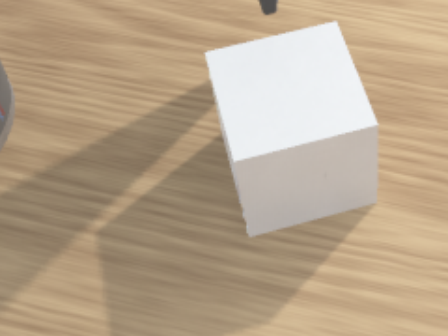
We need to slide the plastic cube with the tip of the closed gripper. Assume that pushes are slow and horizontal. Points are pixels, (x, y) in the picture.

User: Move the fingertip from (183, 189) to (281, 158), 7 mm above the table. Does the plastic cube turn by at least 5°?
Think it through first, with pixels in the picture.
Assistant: In the picture, it goes mostly right.
The center of mass is at (292, 129). Projected to the push's height, it's at (295, 153).
The push's line passes through the center of mass.
Pushing right, through the center of mass, slides it with almost no turn.
Answer: No.
